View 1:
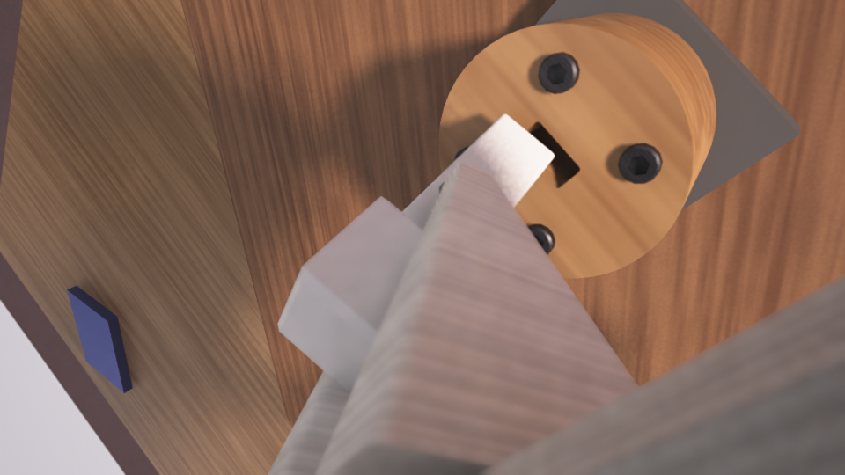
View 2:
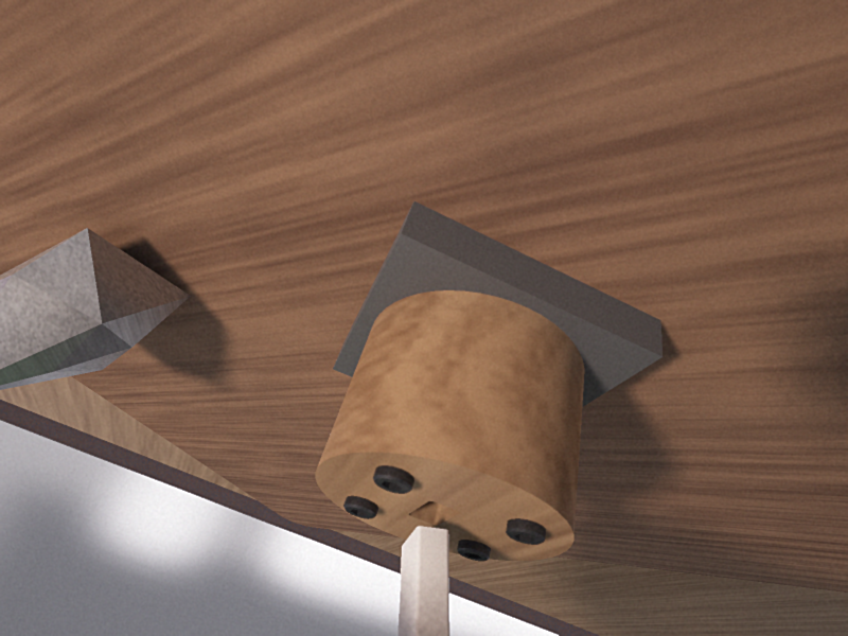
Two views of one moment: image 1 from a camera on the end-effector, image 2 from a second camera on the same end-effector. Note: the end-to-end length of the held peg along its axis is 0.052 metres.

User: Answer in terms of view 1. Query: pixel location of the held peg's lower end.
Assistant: (520, 144)
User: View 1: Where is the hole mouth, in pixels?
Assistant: (547, 155)
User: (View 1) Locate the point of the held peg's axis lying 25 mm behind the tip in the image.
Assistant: (451, 221)
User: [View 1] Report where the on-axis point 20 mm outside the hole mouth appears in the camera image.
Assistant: (501, 188)
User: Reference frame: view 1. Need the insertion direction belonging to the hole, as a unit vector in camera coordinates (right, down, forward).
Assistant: [0.54, -0.38, 0.75]
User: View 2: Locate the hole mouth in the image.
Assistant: (433, 513)
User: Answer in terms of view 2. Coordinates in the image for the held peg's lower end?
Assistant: (424, 538)
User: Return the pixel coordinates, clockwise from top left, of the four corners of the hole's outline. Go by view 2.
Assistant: (407, 514), (430, 500), (461, 512), (436, 525)
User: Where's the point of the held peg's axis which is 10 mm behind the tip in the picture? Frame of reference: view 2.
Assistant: (423, 598)
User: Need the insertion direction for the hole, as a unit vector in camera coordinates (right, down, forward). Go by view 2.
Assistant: [0.24, -0.76, 0.60]
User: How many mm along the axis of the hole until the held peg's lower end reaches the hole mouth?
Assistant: 3.5 mm
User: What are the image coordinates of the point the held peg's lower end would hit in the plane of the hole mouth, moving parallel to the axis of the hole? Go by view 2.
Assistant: (428, 520)
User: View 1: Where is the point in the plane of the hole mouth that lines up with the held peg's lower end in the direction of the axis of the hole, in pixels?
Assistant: (528, 140)
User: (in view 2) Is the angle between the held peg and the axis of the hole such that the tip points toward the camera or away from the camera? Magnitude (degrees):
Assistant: away, 4°
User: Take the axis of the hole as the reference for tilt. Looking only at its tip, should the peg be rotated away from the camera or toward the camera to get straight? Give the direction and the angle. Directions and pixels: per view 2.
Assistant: Toward the camera, 4°
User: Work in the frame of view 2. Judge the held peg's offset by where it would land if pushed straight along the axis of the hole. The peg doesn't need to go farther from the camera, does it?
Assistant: No, it doesn't.
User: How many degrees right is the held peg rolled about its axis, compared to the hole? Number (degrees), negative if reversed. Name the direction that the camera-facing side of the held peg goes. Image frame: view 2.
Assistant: -5
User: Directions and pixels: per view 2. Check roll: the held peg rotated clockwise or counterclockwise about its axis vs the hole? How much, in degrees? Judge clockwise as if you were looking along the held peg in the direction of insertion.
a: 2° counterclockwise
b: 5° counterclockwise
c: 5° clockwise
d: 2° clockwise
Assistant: b
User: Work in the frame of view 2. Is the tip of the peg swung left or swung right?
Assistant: It's swung left.
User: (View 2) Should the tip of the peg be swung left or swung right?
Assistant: It should be swung right.
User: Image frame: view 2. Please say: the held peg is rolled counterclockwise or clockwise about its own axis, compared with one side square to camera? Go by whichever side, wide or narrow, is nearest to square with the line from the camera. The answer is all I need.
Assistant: clockwise
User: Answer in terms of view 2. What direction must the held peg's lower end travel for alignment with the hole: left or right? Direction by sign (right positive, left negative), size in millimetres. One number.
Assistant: 0.5
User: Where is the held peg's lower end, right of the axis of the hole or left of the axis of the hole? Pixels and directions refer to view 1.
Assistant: left
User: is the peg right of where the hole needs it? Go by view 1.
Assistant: no
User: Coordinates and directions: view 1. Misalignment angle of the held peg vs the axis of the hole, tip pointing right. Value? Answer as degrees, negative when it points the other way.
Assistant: 1
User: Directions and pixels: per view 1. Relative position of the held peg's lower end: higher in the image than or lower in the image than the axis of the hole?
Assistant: higher
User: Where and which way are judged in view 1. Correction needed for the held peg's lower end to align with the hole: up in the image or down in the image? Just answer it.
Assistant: down
